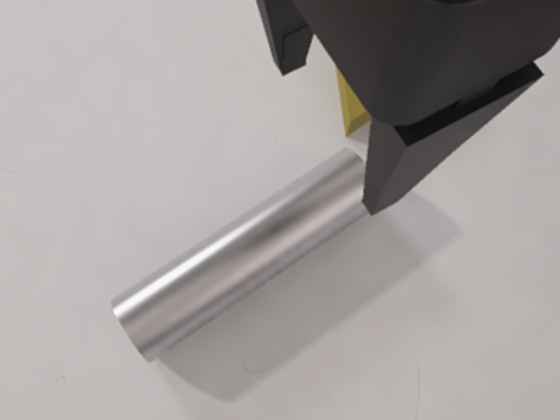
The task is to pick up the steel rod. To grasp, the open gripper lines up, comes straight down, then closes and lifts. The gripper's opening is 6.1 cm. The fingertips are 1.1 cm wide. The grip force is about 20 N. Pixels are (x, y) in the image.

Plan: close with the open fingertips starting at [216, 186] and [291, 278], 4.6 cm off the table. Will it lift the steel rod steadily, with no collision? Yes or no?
No
